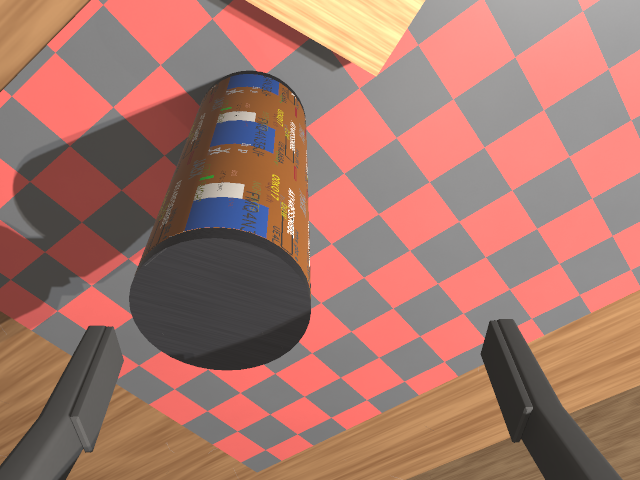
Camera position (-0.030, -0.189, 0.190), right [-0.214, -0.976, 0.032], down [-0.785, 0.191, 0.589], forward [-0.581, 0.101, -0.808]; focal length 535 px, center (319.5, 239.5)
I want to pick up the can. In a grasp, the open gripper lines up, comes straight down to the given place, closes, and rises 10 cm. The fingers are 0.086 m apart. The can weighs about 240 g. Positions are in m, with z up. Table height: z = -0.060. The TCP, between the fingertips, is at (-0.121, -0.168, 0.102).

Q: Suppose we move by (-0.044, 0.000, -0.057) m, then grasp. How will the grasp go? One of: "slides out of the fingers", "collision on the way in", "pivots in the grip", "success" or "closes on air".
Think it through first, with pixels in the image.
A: Open fingertips: (212, 307) and (445, 303)
Their height above the table: 0.105 m
Way in: a finger hits the can at (200, 366).
Answer: collision on the way in
